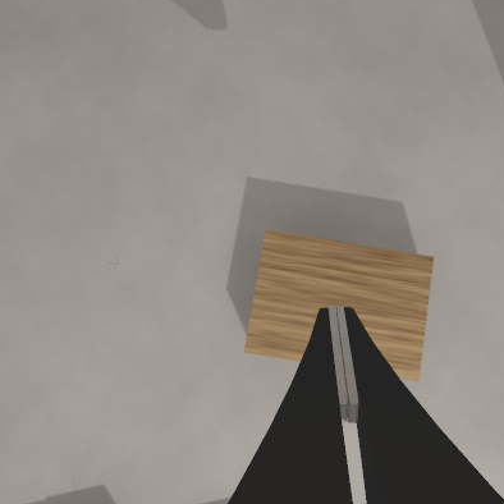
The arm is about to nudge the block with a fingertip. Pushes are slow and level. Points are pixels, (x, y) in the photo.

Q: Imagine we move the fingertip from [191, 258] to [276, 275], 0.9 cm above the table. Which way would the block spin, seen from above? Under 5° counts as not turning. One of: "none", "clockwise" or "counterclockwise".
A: none
